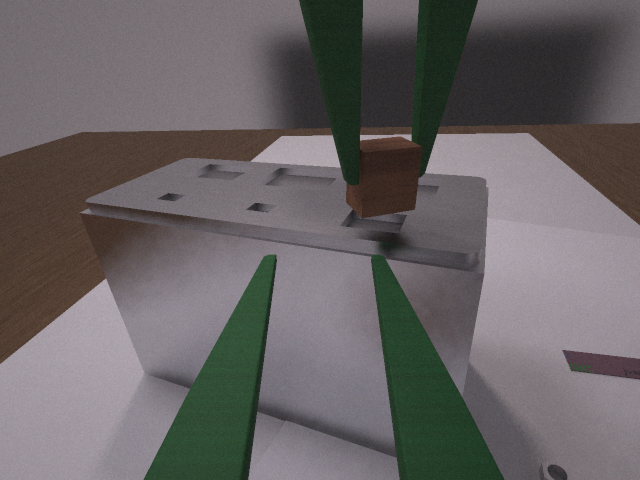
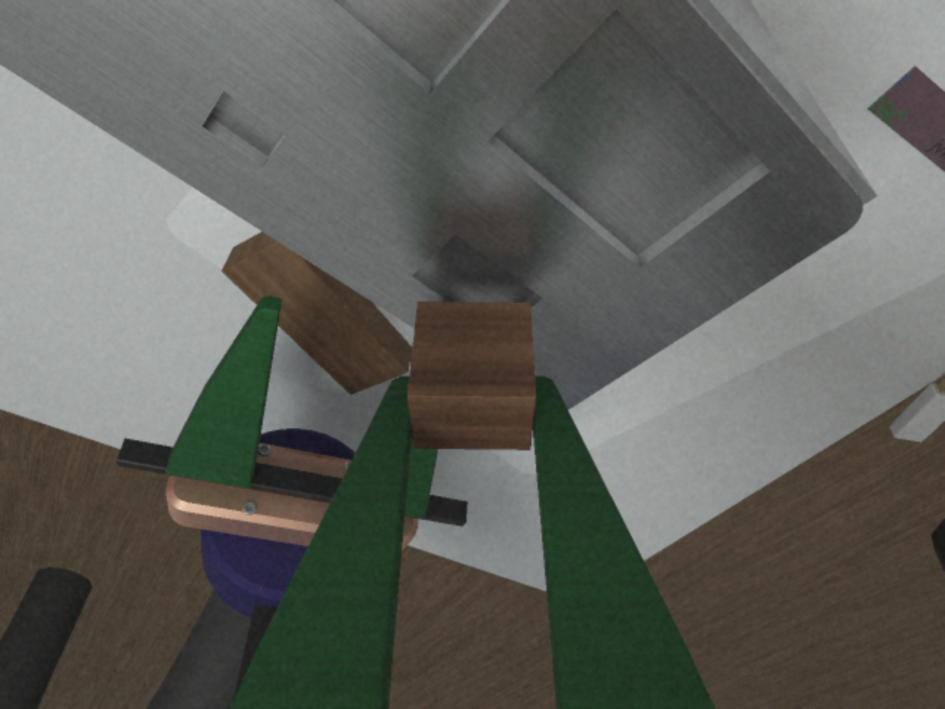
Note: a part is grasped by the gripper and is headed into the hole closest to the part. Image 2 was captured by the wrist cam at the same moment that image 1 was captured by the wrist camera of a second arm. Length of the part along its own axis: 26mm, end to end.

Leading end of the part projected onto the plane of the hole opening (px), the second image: (476, 305)
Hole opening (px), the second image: (473, 291)
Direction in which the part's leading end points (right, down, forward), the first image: [0.01, 0.87, 0.49]
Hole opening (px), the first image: (374, 220)
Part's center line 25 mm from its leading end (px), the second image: (471, 420)
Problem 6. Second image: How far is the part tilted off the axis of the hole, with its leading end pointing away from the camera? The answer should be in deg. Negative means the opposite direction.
-1
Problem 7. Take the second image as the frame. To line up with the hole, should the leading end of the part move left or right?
Left
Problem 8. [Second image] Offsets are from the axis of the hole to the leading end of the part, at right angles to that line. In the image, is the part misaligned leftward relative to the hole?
No
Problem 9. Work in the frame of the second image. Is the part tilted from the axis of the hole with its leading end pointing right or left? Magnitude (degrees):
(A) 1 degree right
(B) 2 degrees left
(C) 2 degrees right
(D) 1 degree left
B
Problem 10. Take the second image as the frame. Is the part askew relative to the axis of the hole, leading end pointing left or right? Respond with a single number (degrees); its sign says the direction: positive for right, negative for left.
-2
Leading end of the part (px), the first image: (379, 206)
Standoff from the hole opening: 8.1 mm
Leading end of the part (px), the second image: (474, 329)
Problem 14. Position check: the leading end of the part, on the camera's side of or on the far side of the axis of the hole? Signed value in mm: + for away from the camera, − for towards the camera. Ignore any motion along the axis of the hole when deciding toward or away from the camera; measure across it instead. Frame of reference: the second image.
4.0
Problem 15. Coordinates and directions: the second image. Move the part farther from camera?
No
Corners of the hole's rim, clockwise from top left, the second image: (403, 284), (455, 234), (543, 298), (488, 341)
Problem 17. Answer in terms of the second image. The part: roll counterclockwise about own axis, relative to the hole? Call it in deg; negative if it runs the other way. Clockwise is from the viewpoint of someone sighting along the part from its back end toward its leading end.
41
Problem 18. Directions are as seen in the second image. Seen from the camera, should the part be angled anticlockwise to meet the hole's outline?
No
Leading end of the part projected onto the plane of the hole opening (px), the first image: (379, 223)
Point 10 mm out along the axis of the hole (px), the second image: (470, 321)
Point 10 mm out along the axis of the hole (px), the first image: (374, 199)
